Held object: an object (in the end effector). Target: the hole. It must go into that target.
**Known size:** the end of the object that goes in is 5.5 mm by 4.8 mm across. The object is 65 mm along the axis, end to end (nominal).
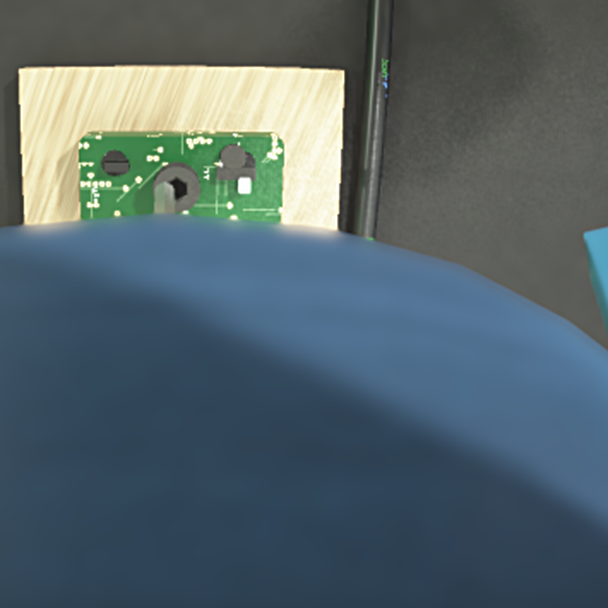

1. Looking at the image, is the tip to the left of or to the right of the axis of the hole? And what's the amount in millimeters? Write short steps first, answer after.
Tip at (164, 191), hole at (176, 189)
Gap along the axis ≈ 8.5 mm
Pushed straight in, it lands at (165, 184)
Its miss has a component of 11.6 px left
Scale that way ≈ 3.56 px/mm
Offset = 11.6 / 3.56 = 3.3 mm
Final answer: 3.3 mm left

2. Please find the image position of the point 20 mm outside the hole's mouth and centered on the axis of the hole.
(176, 206)

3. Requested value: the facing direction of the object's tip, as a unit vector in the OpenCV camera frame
[0.00, -0.25, 0.97]

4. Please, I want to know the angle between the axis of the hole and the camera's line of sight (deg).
12
